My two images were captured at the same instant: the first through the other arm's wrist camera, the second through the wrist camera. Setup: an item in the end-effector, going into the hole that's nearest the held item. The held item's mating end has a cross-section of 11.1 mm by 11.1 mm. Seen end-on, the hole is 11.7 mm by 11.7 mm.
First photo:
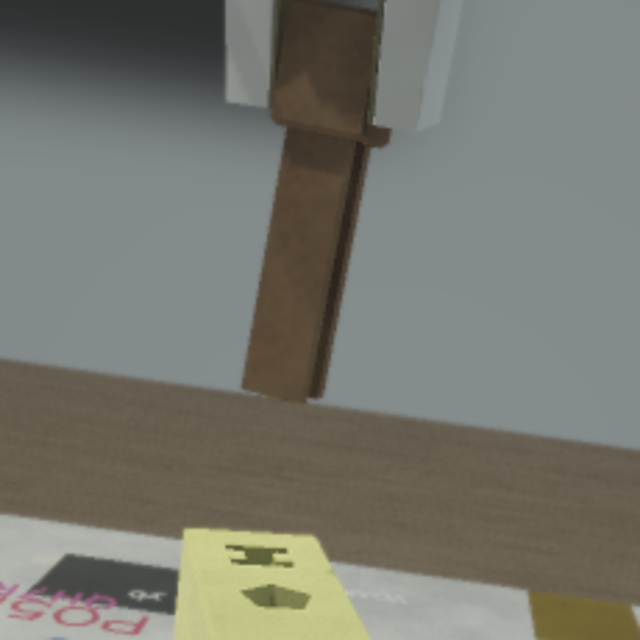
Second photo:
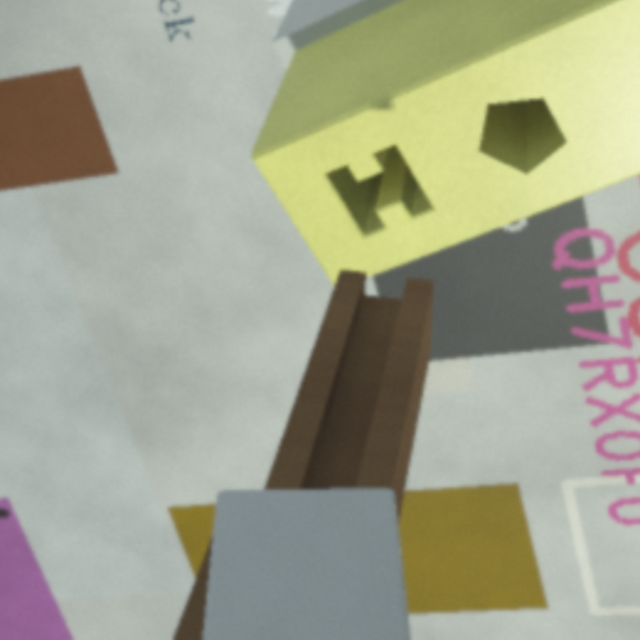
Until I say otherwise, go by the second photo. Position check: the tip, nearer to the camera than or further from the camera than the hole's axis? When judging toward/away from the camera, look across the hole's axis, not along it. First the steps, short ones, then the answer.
The second photo: tip at (385, 313), hole at (379, 191)
The first photo: tip at (282, 394), hole at (260, 554)
Let g be the gap along the axis, d the offset away from the second photo's camera, and s the offset to the right in the second photo
s ≈ 3.9 mm
In the second photo it looks 13.9 mm out along the axis: 0.53 g + 0.85 d - 0.02 s = 13.9
In the first photo it looks 28.0 mm out along the axis: 0.95 g + 0.14 d - 0.26 s = 28.0
Solving: g = 31.0 mm, d = -2.9 mm
Answer: nearer
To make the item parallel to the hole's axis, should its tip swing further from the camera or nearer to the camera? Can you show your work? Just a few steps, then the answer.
If it were straight, the item would be seen about 38° from end-on
It's seen about 35° from end-on
Its tail end leans 38 - 35 = 3° nearer to the camera, so its tip points further from the camera
Answer: nearer
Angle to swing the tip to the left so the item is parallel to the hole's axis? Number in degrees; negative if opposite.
3
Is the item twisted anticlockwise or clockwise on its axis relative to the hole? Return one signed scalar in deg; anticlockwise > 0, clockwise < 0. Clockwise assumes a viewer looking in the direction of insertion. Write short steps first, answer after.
Across its tip, its midline runs from (339, 307) to (432, 318)
Matched to the hole, that would run from (345, 327) to (426, 298)
So it's rolled about 30° clockwise
Answer: -30
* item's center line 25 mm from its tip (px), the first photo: (309, 249)
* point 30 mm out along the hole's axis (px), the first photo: (278, 394)
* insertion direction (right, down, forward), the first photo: [-0.13, 0.95, 0.27]
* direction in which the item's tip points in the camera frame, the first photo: [-0.20, 0.95, 0.24]
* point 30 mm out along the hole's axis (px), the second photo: (351, 320)
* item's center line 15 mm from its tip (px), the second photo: (365, 391)
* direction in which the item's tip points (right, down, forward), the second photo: [0.21, -0.36, 0.91]
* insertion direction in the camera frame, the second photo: [0.16, -0.42, 0.89]
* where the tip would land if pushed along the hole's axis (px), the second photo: (408, 180)
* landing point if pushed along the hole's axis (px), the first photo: (263, 563)
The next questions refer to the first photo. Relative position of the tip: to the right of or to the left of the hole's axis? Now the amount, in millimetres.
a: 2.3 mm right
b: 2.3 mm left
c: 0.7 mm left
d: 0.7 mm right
d
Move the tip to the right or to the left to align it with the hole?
left
